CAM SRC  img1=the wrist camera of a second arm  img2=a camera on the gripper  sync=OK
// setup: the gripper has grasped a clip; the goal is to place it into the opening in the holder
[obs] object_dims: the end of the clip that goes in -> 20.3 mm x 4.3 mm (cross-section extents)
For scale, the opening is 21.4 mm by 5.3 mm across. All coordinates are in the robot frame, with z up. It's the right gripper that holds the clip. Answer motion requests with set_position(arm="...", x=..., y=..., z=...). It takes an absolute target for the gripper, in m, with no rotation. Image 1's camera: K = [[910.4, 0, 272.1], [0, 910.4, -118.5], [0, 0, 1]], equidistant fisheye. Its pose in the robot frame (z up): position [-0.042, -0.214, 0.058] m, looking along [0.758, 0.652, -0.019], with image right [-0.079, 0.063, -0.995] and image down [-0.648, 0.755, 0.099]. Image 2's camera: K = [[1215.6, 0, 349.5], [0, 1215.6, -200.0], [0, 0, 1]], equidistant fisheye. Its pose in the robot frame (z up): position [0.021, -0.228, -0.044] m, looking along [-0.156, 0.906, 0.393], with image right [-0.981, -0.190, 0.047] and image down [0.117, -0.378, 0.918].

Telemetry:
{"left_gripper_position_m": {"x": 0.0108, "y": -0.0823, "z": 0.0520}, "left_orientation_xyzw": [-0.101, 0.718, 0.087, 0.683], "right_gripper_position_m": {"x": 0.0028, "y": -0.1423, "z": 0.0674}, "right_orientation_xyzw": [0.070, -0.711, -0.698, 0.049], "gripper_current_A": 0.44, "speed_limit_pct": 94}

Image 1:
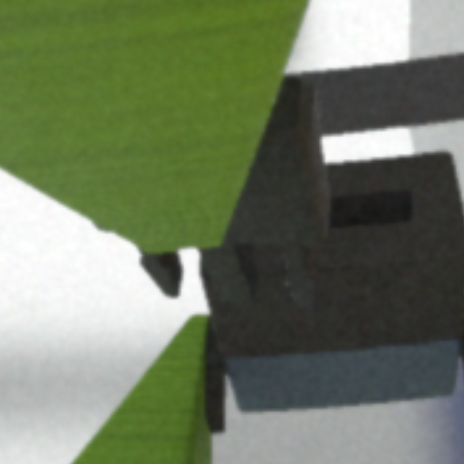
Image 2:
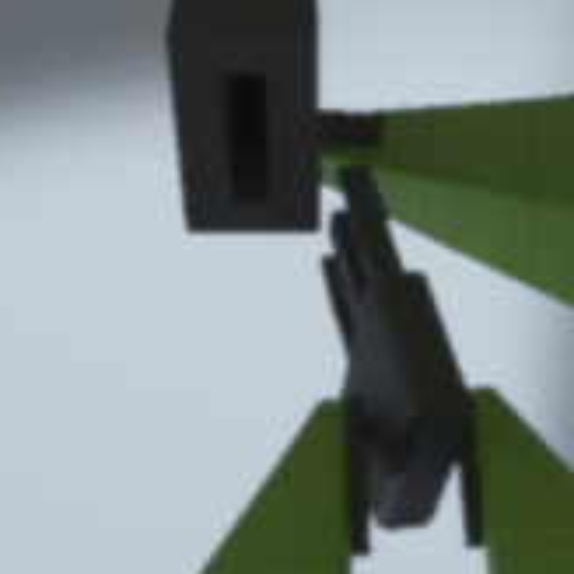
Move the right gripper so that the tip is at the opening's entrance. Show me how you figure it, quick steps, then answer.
Now at {"x": 0.0028, "y": -0.1423, "z": 0.0674}
Move by {"x": 0.0111, "y": 0.0035, "z": -0.0123}
x: 0.0028 + 0.0111 = 0.0139
y: -0.1423 + 0.0035 = -0.1388
z: 0.0674 - 0.0123 = 0.0551
Answer: set_position(arm="right", x=0.0139, y=-0.1388, z=0.0551)
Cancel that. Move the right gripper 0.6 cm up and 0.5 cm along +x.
set_position(arm="right", x=0.0078, y=-0.1423, z=0.0734)
